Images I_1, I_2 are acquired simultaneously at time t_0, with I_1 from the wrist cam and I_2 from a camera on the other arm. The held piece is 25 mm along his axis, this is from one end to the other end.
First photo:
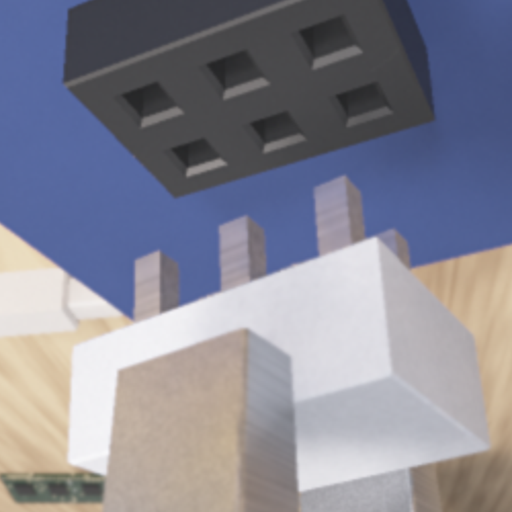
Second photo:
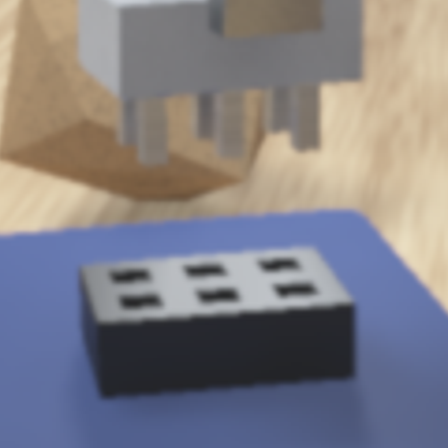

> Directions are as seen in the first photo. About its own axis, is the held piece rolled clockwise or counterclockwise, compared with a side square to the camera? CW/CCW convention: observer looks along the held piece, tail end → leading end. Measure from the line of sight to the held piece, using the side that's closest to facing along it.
counterclockwise
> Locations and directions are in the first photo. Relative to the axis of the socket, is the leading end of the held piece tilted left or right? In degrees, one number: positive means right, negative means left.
-1
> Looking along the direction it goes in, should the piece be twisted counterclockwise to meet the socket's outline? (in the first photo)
No.
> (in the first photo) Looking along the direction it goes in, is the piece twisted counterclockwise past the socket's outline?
Yes.
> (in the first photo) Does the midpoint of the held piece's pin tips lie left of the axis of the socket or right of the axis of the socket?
right
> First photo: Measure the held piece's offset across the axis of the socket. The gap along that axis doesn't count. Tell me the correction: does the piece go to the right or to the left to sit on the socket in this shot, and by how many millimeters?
To the left, 1 millimeter
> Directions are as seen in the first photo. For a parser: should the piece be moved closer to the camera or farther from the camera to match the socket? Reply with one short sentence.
It should be moved farther from the camera.
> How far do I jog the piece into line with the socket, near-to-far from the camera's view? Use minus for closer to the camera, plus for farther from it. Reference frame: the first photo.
+1 mm
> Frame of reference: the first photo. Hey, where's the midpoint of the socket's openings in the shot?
(255, 105)
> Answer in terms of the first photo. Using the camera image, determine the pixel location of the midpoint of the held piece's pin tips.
(270, 251)
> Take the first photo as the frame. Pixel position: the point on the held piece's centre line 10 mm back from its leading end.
(274, 328)
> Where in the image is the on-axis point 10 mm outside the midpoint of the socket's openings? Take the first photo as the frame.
(257, 171)
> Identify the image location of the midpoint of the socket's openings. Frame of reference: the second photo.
(211, 282)
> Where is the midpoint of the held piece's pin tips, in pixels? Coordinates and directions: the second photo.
(217, 145)
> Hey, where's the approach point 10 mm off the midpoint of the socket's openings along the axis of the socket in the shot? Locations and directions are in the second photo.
(209, 221)
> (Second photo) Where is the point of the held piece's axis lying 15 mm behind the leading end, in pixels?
(216, 50)
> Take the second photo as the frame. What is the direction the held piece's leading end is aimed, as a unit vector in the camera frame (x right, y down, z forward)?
[0.03, 0.97, 0.25]
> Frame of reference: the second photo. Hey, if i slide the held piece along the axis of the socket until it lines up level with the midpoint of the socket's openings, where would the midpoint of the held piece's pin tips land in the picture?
(221, 280)
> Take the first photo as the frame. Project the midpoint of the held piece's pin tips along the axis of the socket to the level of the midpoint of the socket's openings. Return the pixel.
(265, 99)
